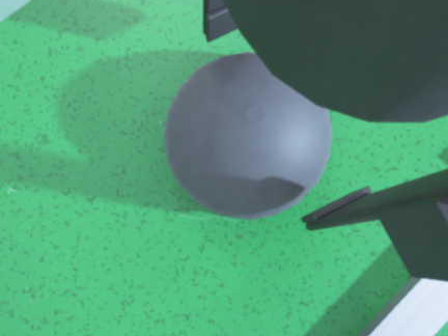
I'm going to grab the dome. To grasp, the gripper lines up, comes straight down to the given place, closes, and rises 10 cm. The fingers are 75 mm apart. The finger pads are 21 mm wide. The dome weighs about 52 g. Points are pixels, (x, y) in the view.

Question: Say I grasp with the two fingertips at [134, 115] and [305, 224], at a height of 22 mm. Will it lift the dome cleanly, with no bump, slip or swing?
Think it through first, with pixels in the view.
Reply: Way in: clear.
The fingers overlap it by 11 mm from their tips.
They meet a corner or a slope.
That's too steep for friction to hold.
Answer: No.
